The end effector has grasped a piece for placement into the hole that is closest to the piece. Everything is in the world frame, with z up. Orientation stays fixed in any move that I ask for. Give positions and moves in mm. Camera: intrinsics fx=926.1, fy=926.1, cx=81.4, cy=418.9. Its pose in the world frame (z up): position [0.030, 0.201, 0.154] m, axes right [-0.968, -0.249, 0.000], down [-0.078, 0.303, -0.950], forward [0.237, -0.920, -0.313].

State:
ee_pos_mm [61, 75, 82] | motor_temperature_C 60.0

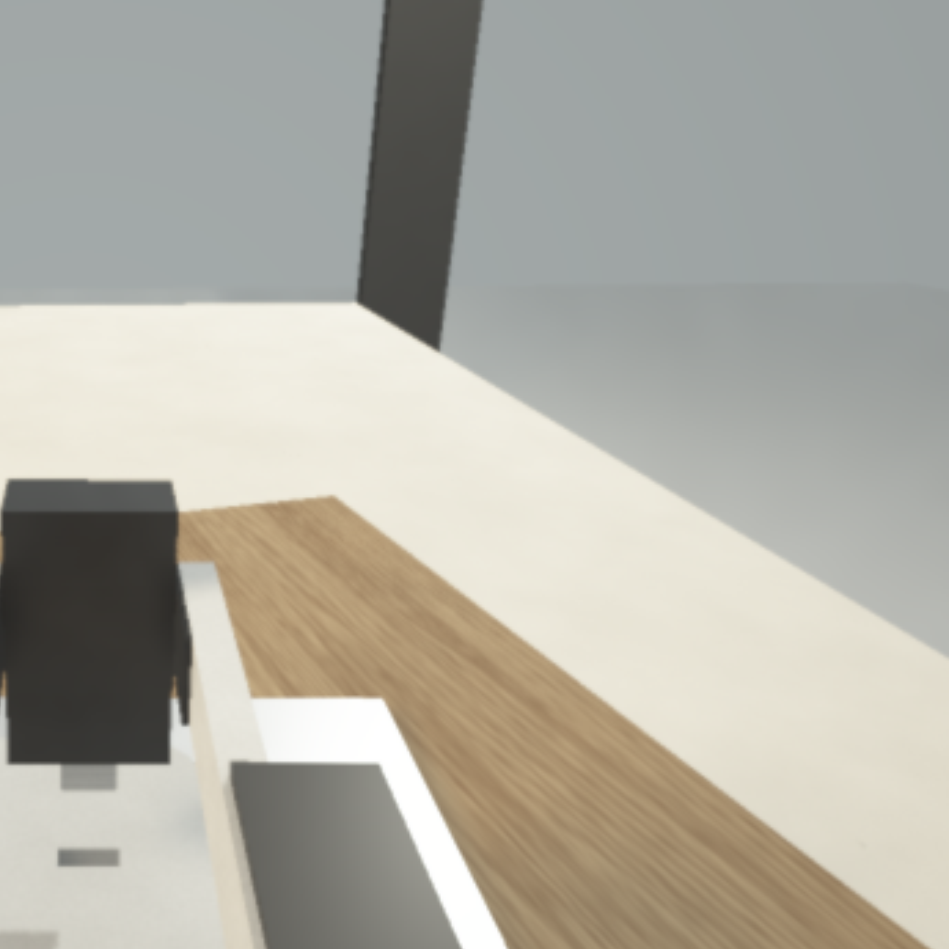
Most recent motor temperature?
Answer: 60.0 C

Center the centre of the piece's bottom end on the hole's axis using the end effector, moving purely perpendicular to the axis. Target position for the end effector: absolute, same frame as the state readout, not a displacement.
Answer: [61, 75, 82]

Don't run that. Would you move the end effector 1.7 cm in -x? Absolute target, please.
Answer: [44, 75, 82]
